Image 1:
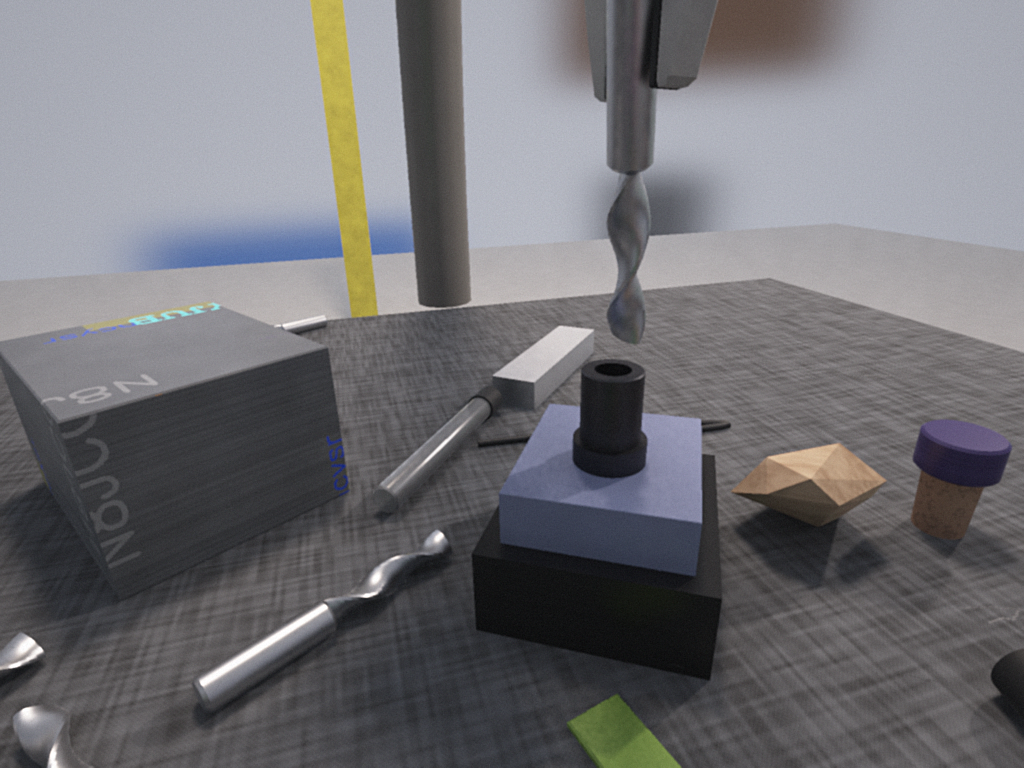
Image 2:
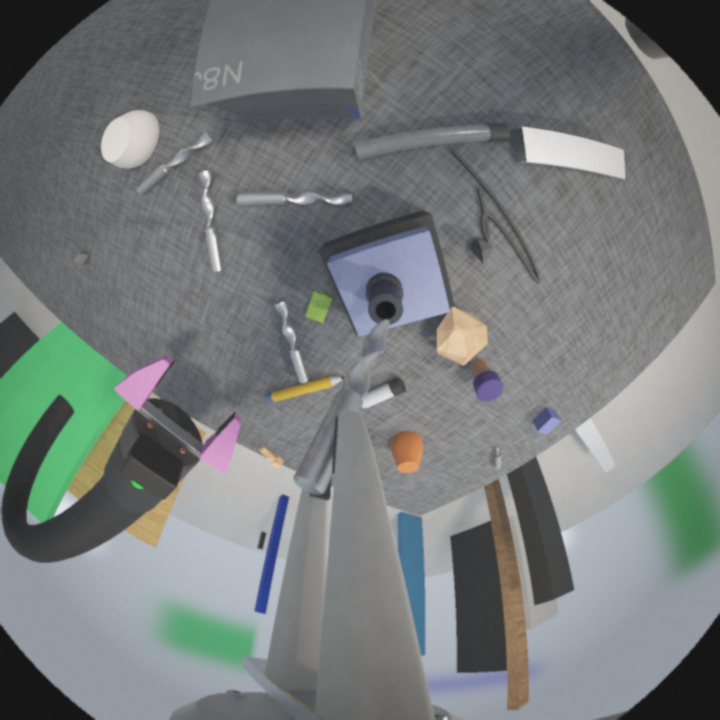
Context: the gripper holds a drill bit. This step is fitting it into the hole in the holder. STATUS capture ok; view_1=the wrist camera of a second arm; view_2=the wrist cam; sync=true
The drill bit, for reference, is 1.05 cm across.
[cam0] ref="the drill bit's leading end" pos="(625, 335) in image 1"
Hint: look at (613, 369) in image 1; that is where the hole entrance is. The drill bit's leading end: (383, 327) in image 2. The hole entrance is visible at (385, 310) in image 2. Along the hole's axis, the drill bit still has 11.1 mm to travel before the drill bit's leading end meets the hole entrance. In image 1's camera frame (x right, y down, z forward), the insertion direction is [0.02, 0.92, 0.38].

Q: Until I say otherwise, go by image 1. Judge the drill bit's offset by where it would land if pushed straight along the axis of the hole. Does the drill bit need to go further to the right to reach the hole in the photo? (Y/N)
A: N
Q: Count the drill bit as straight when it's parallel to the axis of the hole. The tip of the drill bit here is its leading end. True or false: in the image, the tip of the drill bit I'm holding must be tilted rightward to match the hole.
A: False
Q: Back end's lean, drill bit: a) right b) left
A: b
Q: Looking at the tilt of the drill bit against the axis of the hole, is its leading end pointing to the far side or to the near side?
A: far side
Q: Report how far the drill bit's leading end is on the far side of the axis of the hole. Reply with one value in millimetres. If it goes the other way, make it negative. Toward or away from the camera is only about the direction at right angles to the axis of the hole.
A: -2.7
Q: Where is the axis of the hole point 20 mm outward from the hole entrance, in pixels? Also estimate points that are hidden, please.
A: (616, 302)
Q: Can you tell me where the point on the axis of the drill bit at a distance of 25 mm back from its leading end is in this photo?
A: (627, 253)
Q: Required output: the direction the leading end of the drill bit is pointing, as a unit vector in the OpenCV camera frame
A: [0.10, 0.78, 0.62]
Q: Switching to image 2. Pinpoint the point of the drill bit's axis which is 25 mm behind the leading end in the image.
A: (368, 359)
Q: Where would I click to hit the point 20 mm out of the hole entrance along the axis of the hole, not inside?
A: (386, 329)
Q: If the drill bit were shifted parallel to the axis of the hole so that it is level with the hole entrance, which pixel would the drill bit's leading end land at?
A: (383, 316)
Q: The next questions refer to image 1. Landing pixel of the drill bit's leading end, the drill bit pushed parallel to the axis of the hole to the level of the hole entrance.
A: (623, 373)
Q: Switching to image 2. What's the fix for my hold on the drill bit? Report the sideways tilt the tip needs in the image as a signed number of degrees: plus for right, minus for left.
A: -16°
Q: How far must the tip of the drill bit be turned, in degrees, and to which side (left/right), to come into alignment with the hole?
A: 16 degrees, left
